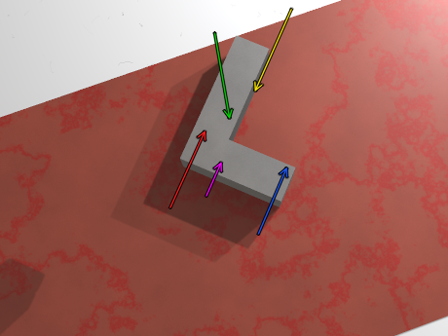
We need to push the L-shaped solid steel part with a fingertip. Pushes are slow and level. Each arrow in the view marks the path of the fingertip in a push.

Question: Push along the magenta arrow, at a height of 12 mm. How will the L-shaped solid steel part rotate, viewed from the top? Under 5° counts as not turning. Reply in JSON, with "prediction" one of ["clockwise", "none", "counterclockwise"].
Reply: {"prediction": "none"}
